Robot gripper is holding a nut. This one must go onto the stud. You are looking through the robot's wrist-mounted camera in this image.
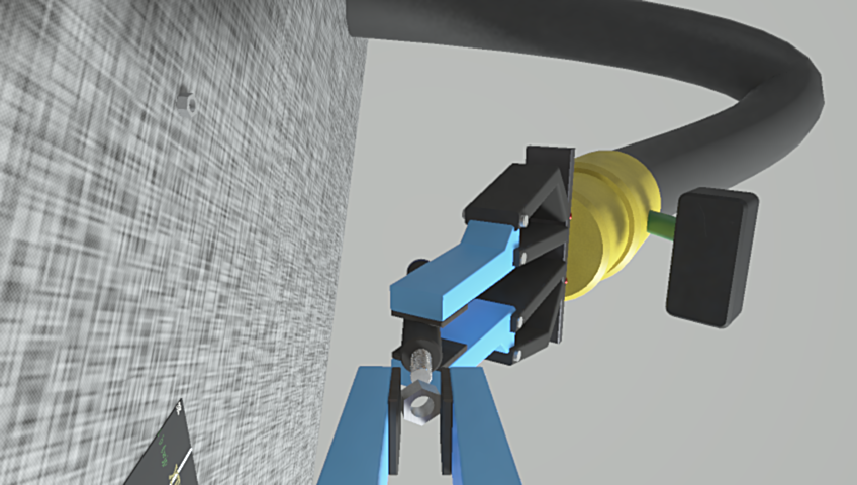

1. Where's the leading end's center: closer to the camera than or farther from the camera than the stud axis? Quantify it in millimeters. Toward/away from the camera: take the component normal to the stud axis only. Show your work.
Leading end at (417, 397), stud at (421, 377)
Gap along the axis ≈ 8.5 mm
Pushed straight on, it lands at (417, 381)
Its miss has a component of 3.4 px farther from the camera
Scale that way ≈ 3.17 px/mm
Offset = 3.4 / 3.17 = 1.1 mm
Answer: 1.1 mm farther

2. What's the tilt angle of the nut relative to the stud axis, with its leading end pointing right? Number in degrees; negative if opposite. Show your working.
Leading end at (417, 397)
10 mm back along its center line: (427, 417)
If it were straight, that would be at (417, 418)
The difference has a component of 10.0 px right
At about 3.97 px/mm, that's 10.0 / 3.97 = 2.5 mm
Its tail end leans asin(2.5 / 10) = 14° that way, so its leading end points left
Answer: -14

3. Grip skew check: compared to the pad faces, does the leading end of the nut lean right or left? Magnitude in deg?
15° left
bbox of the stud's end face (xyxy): [410, 368, 431, 386]
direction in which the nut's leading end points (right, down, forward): [-0.26, -0.27, 0.93]
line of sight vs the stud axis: 29°
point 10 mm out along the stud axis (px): (420, 396)
